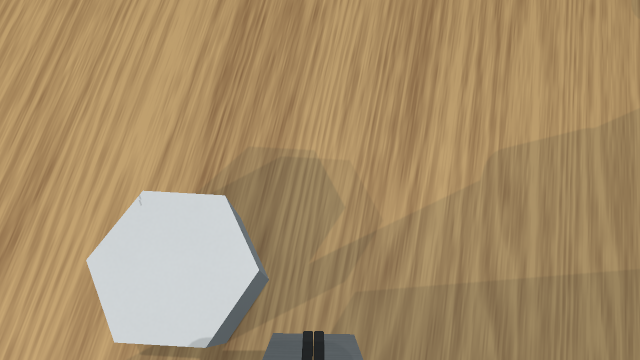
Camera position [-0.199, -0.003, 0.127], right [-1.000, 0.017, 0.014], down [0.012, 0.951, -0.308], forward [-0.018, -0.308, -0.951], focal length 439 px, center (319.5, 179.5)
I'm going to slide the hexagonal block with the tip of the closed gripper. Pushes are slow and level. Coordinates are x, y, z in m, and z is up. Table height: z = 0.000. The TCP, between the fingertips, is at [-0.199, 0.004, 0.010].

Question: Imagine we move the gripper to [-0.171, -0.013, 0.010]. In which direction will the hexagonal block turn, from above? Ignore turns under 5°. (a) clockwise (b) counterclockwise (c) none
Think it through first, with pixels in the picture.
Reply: The push goes from [313, 355] to [206, 283].
In the picture, it goes mostly left.
The center of mass is at [186, 270].
The push's line passes through the center of mass.
Pushing left, through the center of mass, slides it with almost no turn.
Answer: c
